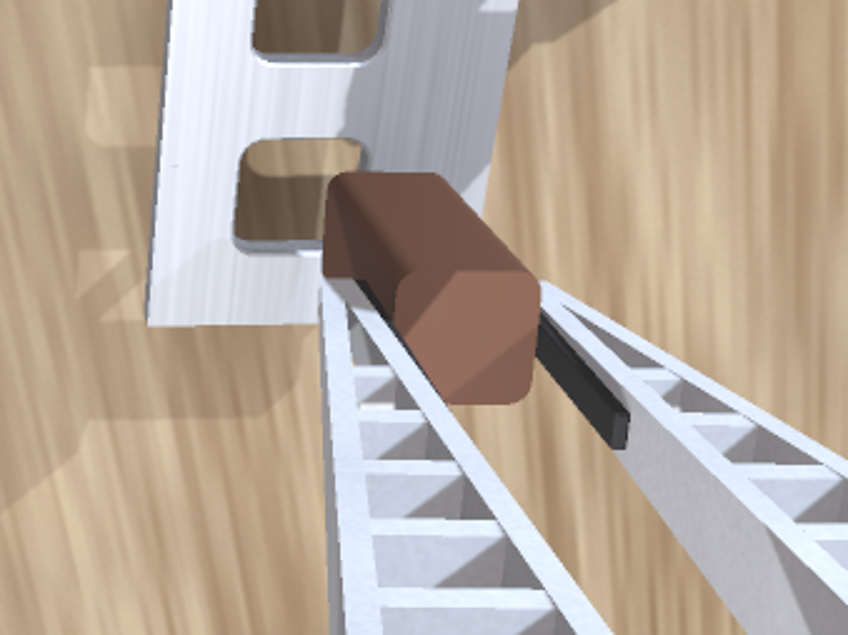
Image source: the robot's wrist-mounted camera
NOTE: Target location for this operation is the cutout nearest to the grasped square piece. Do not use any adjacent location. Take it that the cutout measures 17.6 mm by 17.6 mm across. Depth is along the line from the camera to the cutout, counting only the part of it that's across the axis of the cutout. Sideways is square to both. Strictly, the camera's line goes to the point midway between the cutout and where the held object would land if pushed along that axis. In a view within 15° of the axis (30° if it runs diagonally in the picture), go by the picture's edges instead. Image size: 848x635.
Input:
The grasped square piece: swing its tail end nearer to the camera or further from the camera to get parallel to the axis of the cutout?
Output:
further
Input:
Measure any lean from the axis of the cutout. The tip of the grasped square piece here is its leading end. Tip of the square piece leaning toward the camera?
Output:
No
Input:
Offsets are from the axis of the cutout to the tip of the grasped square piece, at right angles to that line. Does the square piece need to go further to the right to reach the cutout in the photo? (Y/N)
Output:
N
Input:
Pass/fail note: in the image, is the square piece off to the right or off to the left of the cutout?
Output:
Off to the right
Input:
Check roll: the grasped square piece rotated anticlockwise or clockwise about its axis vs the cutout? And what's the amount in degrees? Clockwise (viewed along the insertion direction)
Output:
0 degrees
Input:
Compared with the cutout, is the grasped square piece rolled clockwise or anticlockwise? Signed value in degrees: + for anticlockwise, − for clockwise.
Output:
0
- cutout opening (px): (300, 198)
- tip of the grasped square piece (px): (384, 229)
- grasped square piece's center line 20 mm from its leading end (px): (425, 285)
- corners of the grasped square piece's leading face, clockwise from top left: (327, 171), (450, 172), (440, 287), (319, 285)
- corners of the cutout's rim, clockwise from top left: (243, 141), (371, 140), (356, 252), (231, 254)
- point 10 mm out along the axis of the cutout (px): (318, 233)
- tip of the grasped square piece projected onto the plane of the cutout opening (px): (362, 192)
